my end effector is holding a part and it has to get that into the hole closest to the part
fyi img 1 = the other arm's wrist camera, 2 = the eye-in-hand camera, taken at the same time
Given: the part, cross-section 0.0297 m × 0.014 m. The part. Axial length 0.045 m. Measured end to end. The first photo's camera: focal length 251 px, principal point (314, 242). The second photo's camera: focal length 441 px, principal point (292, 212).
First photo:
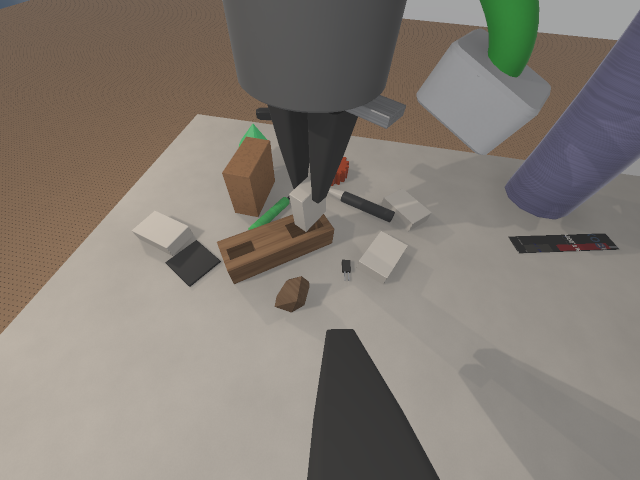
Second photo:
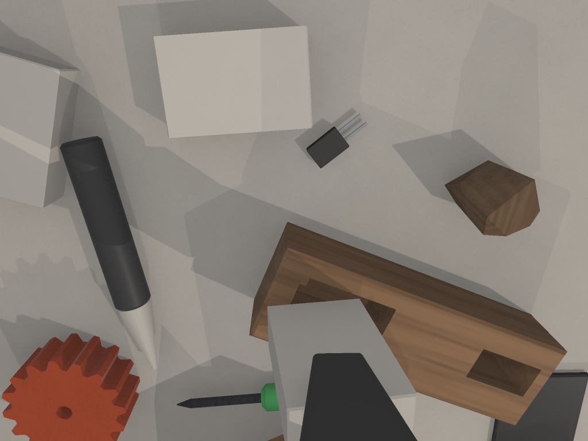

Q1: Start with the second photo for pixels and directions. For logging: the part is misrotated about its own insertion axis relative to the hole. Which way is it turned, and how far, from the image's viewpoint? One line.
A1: counterclockwise 23 degrees
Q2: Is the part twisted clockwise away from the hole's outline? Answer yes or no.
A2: No
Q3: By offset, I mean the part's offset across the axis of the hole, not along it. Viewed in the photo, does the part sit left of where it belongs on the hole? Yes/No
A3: Yes
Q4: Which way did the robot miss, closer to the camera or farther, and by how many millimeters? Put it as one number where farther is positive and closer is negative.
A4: -1.6 mm
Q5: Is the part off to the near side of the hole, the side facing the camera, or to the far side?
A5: near
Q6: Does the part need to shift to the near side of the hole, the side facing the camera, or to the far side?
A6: far
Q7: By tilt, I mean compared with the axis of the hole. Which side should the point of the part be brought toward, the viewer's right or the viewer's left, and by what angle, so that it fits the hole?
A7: The viewer's right, 8°
